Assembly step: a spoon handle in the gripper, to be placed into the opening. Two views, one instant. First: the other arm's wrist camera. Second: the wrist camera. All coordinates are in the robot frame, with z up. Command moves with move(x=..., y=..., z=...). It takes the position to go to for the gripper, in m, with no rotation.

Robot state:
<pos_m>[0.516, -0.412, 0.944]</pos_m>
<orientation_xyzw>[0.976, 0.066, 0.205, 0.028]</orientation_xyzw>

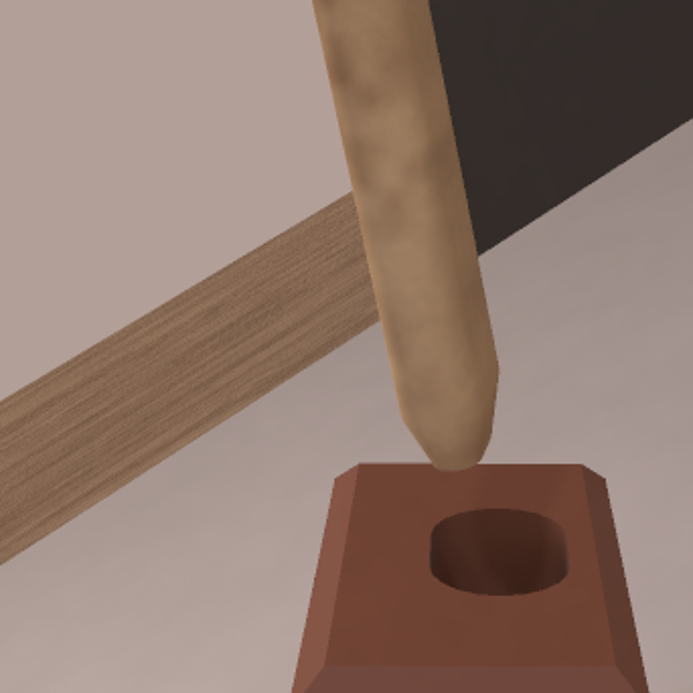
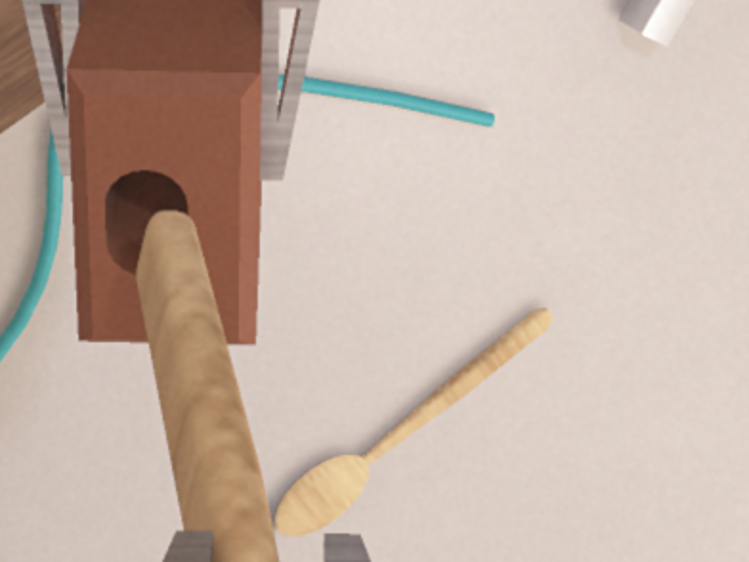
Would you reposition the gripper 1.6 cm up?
move(x=0.516, y=-0.412, z=0.960)
